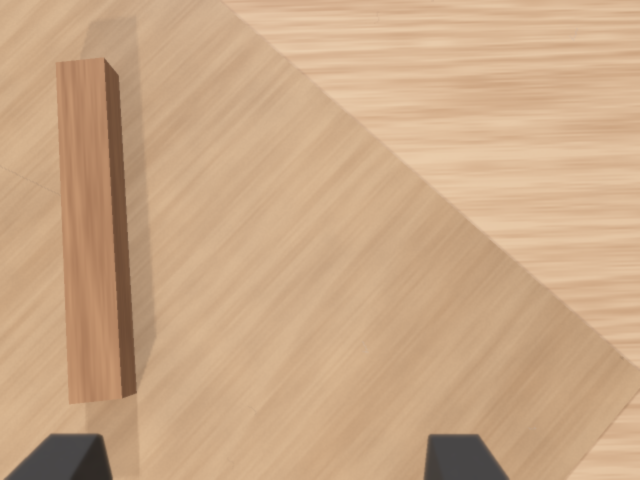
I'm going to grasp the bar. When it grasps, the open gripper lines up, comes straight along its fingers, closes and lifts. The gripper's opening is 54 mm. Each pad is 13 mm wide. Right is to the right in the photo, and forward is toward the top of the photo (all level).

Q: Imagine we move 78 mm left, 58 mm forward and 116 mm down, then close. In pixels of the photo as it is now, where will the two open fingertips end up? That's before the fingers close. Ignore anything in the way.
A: [29, 232] and [167, 232]

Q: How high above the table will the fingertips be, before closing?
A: 11 mm

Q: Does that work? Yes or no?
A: Yes

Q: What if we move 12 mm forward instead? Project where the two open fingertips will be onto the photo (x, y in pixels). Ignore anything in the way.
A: [111, 388] and [423, 388]

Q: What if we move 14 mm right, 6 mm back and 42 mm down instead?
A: [230, 445] and [453, 445]

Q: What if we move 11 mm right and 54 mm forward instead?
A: [182, 149] and [475, 148]
